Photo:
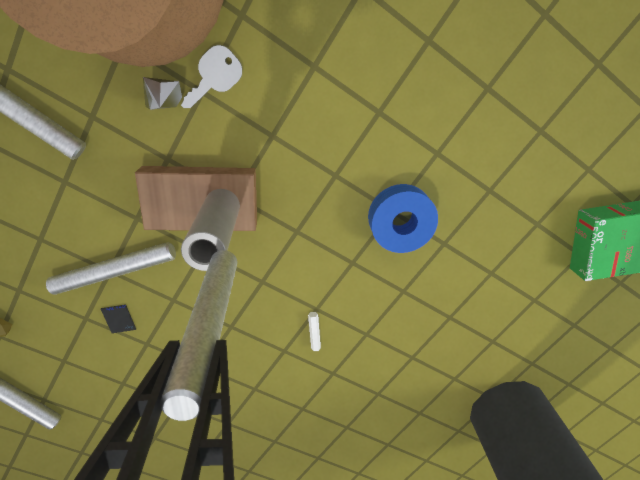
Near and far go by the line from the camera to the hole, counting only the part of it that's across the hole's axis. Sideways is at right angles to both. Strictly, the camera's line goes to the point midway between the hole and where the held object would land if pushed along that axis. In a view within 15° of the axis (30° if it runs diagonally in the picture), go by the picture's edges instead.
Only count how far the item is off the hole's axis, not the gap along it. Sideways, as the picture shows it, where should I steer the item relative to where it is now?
Further left
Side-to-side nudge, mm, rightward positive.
-10.7 mm
